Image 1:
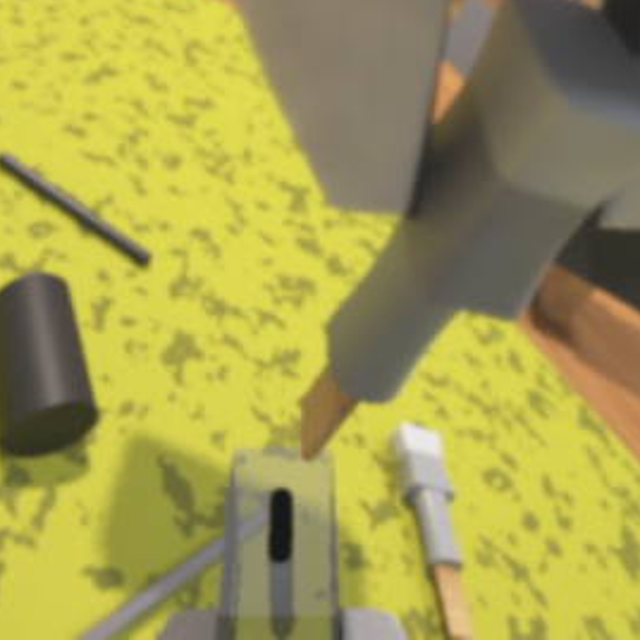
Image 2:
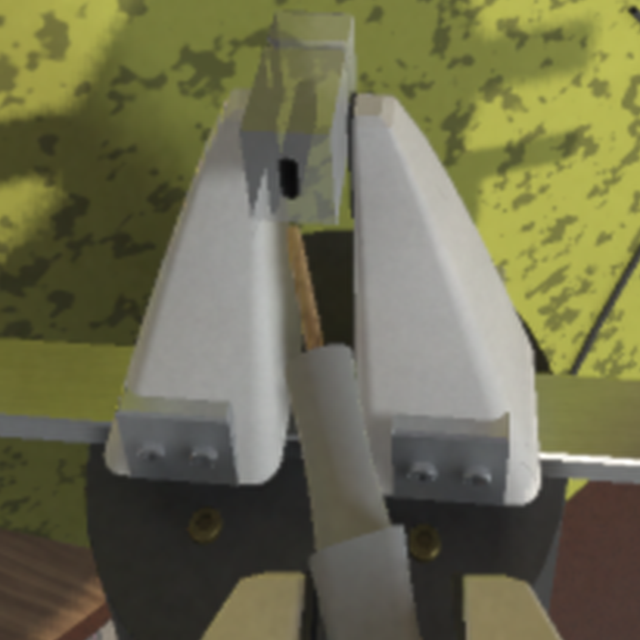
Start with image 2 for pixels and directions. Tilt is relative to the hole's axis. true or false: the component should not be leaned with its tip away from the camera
false
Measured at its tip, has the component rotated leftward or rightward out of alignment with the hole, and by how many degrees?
Leftward, 21°
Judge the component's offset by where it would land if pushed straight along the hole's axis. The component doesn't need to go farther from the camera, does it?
Yes, it does.
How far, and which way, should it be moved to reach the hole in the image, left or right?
2 mm left
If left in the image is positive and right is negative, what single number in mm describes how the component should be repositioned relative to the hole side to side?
+2 mm
